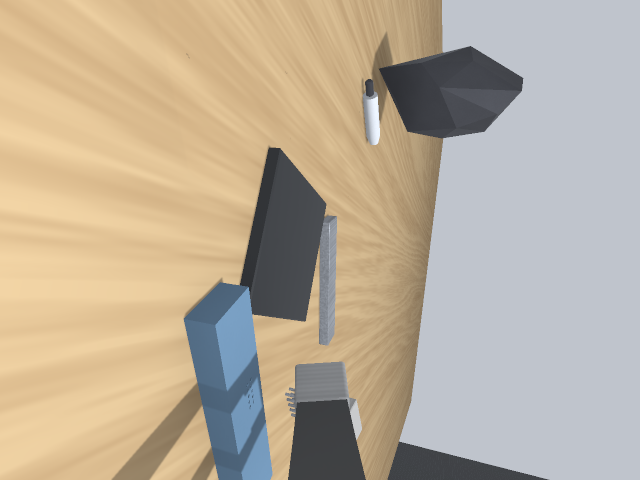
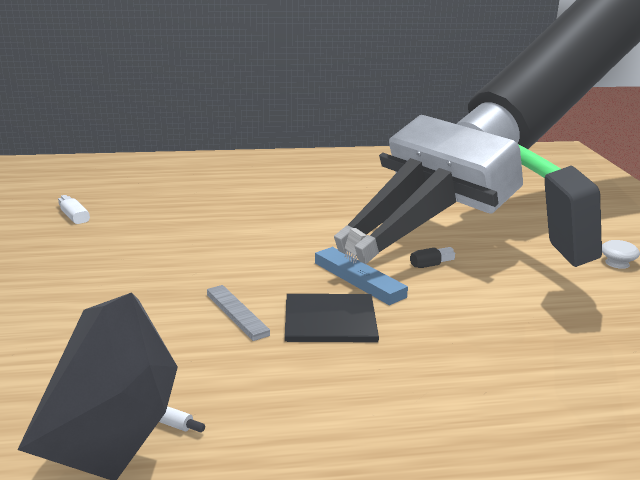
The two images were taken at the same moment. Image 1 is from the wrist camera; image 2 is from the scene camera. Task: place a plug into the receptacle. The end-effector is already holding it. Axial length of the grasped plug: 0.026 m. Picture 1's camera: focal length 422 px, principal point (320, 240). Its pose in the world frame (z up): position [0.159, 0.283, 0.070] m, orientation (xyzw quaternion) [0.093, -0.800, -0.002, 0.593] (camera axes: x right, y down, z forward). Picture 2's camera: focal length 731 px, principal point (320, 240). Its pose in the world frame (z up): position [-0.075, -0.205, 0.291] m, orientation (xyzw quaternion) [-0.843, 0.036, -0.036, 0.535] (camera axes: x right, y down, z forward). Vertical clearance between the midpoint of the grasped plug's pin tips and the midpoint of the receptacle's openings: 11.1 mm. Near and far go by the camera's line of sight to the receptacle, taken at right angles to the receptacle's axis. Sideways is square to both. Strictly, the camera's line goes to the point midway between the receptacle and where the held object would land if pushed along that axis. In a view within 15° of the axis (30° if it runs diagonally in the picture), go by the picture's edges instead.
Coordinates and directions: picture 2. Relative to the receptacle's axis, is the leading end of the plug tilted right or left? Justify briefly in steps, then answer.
Leading end at (350, 259)
20 mm back along its center line: (356, 238)
If it were straight, that would be at (351, 237)
The difference has a component of 5.4 px right
At about 1.23 px/mm, that's 5.4 / 1.23 = 4.4 mm
Its rear end leans asin(4.4 / 20) = 13° that way, so its leading end points left
So: left
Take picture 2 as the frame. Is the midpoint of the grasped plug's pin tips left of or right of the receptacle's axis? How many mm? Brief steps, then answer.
Leading end at (350, 259), receptacle at (363, 273)
Gap along the axis ≈ 11.1 mm
Pushed straight in, it lands at (349, 271)
Its miss has a component of 13.8 px left
Scale that way ≈ 1.21 px/mm
Offset = 13.8 / 1.21 = 11.4 mm
So: 11.4 mm left
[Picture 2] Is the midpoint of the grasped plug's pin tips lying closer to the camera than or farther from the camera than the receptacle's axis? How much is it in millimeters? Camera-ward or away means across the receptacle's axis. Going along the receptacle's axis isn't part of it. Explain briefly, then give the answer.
Picture 2: leading end at (350, 259), receptacle at (363, 273)
Picture 1: leading end at (290, 401), receptacle at (250, 393)
Let g be the gap along the axis, d the offset away from picture 2's camera, and s the offset to the right in picture 2
s ≈ -11.4 mm
In picture 2 it looks 10.2 mm out along the axis: 0.89 g + 0.46 d = 10.2
In picture 1 it looks -0.5 mm across the axis (down is positive): 0.99 d + 0.11 s = -0.5
Solving: g = 11.1 mm, d = 0.8 mm
So: 0.8 mm farther
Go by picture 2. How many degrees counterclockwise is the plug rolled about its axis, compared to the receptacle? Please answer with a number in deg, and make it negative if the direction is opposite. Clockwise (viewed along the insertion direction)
2
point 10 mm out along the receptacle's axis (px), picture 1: (277, 400)
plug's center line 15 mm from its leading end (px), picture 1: (326, 412)
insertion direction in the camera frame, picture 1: [-0.95, -0.11, 0.30]
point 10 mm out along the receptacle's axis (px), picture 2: (364, 262)
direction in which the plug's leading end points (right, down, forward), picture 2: [-0.24, 0.88, 0.41]
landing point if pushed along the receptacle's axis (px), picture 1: (262, 394)
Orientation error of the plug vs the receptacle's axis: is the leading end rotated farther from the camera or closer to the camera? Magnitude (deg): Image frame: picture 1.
12° farther
